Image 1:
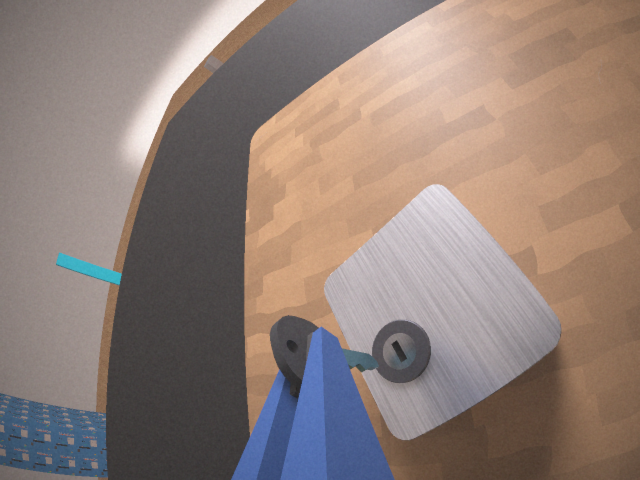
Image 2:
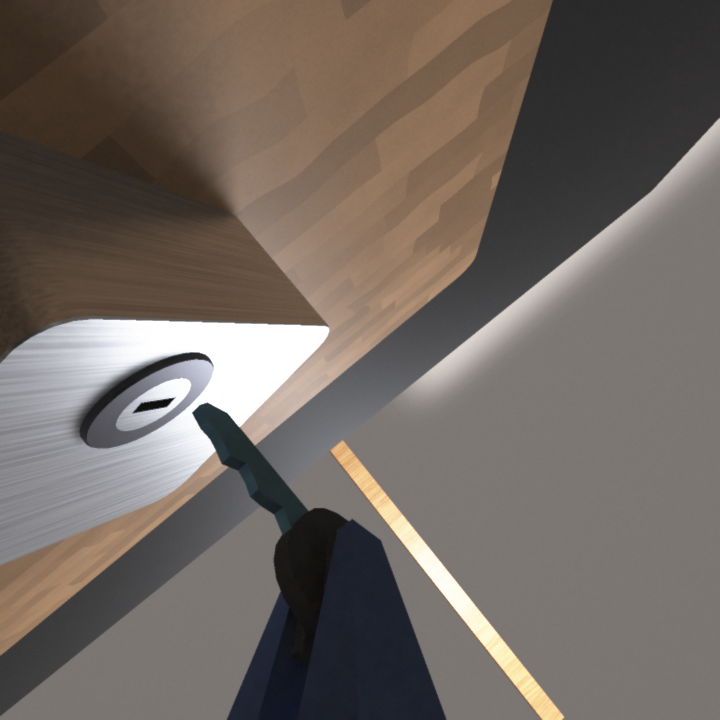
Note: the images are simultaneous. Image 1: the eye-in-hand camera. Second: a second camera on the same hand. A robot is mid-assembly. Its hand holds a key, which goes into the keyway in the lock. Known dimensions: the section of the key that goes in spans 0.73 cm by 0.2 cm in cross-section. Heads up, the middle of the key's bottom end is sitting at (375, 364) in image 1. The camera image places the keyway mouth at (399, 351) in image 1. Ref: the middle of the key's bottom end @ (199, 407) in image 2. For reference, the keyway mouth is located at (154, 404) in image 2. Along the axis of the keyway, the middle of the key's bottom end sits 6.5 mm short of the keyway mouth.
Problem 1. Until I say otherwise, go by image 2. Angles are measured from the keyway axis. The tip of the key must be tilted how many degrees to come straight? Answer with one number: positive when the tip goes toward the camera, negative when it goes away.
-5.0°
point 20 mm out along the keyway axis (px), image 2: (224, 502)
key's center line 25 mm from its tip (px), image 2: (301, 532)
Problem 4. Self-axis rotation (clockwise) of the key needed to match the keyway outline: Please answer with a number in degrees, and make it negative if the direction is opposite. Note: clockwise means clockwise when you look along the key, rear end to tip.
0.0
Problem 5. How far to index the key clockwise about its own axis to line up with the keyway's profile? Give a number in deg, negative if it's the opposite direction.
0.0
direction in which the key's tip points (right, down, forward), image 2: [-0.65, -0.75, 0.11]
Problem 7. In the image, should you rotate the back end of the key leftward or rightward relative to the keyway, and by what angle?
Leftward, 2.7°
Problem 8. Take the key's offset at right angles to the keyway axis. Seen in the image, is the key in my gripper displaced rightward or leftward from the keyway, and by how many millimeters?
Rightward, 5 mm
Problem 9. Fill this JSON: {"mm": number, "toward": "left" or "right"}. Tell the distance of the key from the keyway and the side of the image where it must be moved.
{"mm": 5, "toward": "left"}
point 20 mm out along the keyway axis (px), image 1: (370, 350)
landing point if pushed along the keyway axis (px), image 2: (176, 375)
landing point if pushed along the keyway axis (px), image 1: (384, 364)
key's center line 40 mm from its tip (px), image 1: (290, 349)
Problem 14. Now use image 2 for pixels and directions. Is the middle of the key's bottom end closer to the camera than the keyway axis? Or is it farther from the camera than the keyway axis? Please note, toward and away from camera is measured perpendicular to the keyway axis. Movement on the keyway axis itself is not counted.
closer
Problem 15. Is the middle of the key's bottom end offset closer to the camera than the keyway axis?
yes
